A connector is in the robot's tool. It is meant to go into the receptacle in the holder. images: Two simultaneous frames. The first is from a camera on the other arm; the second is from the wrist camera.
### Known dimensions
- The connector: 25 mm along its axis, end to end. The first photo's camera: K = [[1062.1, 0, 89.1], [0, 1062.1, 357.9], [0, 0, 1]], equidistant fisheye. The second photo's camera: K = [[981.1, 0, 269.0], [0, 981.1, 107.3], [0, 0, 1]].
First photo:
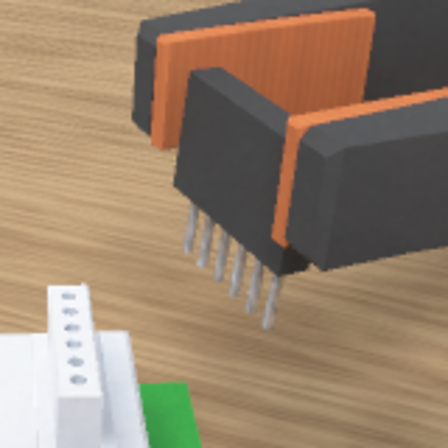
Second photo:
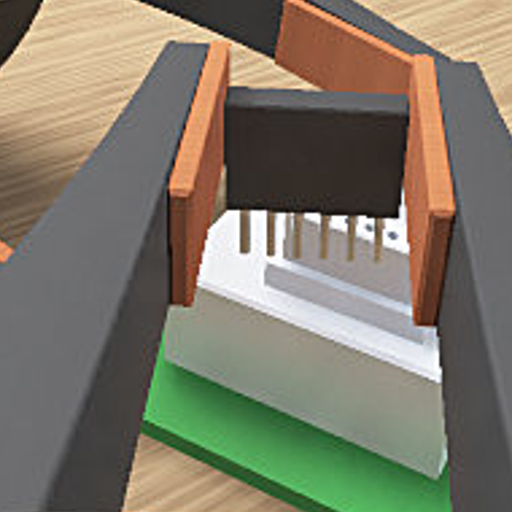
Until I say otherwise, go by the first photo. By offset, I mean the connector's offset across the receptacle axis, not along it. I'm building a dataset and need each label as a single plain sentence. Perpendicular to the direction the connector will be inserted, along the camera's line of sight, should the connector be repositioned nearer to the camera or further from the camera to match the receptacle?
It should be repositioned nearer to the camera.
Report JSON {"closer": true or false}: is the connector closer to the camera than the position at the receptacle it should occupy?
{"closer": false}
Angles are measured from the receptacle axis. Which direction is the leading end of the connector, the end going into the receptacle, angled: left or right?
left
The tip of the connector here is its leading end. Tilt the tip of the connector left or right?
Right
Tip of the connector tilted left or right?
Left
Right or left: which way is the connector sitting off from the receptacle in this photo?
right
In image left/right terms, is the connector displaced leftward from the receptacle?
No
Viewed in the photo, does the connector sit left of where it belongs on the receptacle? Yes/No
No
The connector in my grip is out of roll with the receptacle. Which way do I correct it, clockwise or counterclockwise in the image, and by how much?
Clockwise, by 24°.
